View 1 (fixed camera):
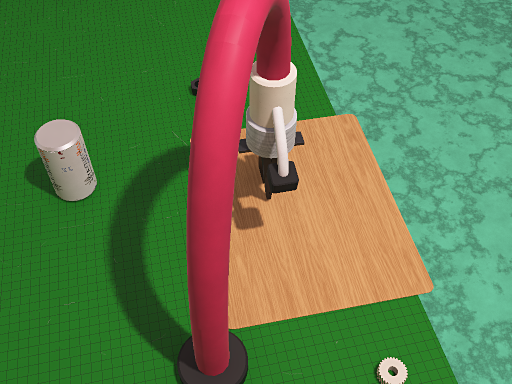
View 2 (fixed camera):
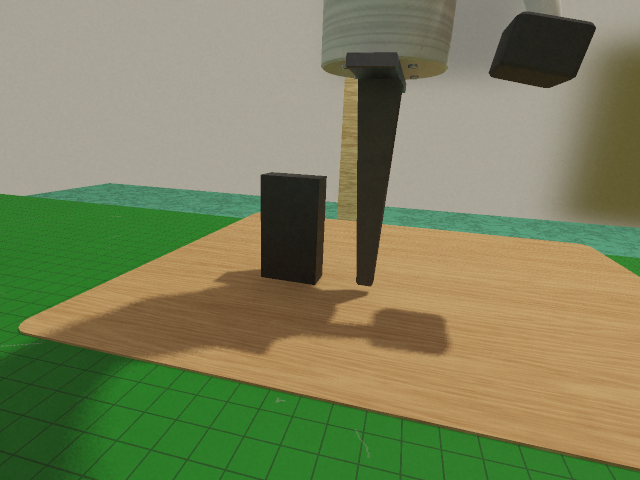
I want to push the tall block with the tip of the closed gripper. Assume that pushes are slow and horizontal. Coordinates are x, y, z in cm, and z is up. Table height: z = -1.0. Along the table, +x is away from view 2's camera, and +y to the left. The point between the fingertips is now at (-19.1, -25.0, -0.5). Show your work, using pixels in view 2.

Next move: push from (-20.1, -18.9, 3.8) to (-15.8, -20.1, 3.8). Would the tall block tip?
Center of mass: (293, 227)
Path: (270, 220) to (295, 207)
The push is 4.8 cm up, and the edge of the base is 0.9 cm past the center of mass.
Tipping takes table friction over about 0.2, and most tables have more.
Answer: Yes.
